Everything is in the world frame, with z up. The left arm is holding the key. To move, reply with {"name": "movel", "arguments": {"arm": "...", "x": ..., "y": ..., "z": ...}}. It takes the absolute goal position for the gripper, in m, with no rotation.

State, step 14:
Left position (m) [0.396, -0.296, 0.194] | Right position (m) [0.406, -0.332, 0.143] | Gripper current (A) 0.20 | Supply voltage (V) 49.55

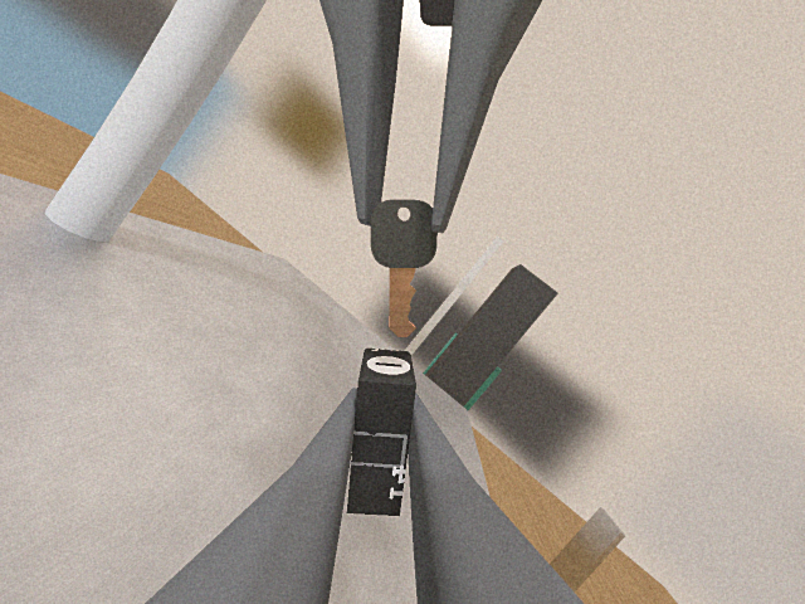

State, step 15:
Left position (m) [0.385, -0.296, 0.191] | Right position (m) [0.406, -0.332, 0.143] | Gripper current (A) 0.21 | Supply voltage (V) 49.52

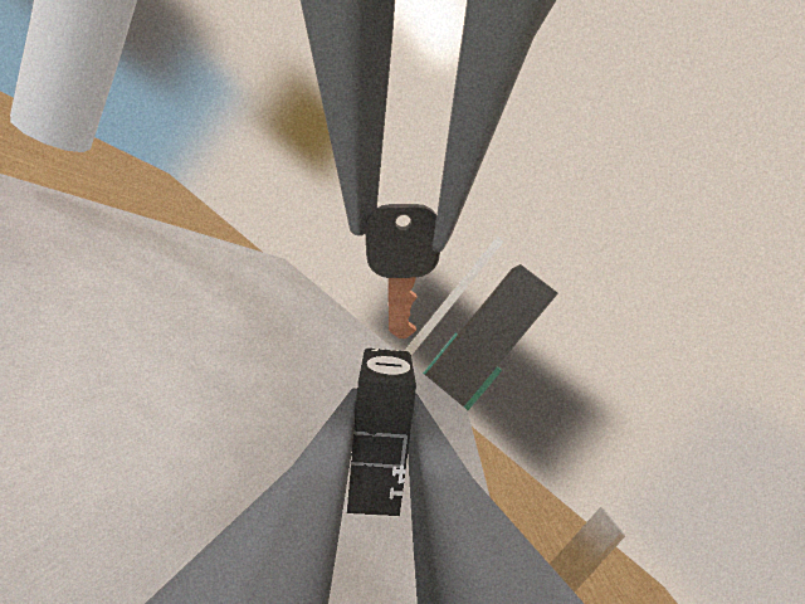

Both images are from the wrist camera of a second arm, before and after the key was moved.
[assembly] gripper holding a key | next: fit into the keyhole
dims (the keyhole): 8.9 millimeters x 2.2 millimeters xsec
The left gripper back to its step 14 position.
{"name": "movel", "arguments": {"arm": "left", "x": 0.396, "y": -0.296, "z": 0.194}}
